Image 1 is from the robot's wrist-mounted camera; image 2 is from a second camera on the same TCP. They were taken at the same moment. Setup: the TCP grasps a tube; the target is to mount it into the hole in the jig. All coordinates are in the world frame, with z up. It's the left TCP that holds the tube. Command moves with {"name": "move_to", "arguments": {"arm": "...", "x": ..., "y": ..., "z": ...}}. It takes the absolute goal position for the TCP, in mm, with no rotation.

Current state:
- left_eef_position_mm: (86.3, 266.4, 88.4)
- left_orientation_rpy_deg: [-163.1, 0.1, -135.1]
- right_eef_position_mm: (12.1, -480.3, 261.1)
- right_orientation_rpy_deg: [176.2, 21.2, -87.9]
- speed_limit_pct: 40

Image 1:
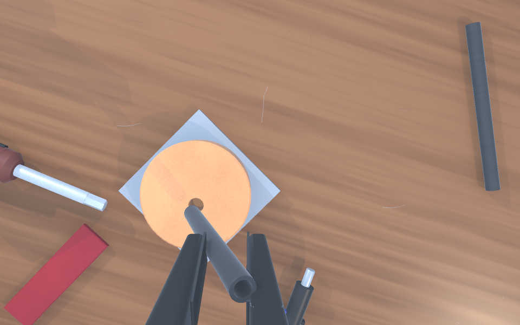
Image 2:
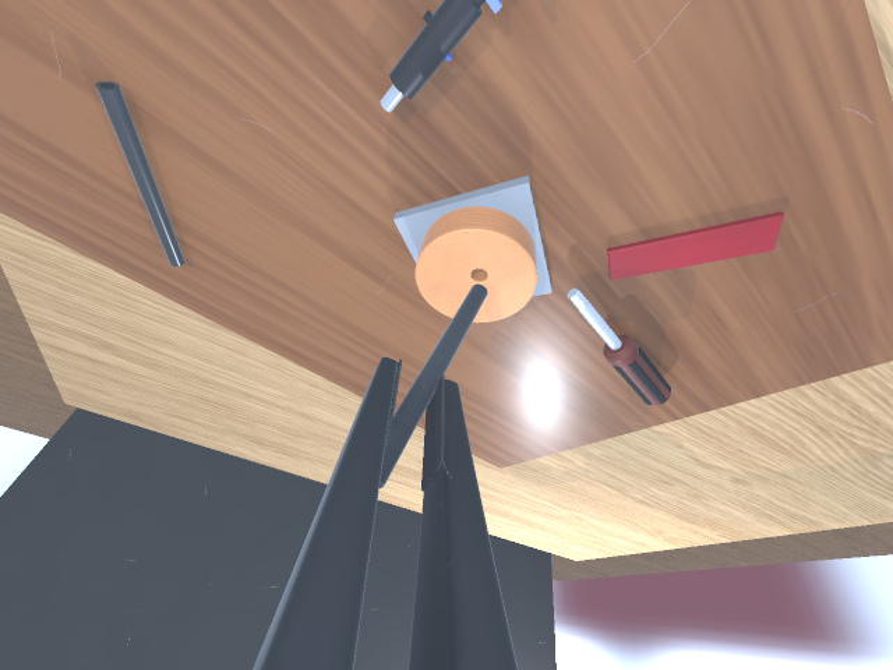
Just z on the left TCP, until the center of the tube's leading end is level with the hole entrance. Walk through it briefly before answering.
Now at (86.3, 266.4, 88.4)
Move by (0.0, 0.0, -11.6)
x: 86.3 + 0.0 = 86.3
y: 266.4 + 0.0 = 266.4
z: 88.4 - 11.6 = 76.8
=> {"name": "move_to", "arguments": {"arm": "left", "x": 86.3, "y": 266.4, "z": 76.8}}

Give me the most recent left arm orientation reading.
[-163.1, 0.1, -135.1]

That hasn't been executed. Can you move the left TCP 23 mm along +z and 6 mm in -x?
{"name": "move_to", "arguments": {"arm": "left", "x": 80.3, "y": 266.4, "z": 111.4}}
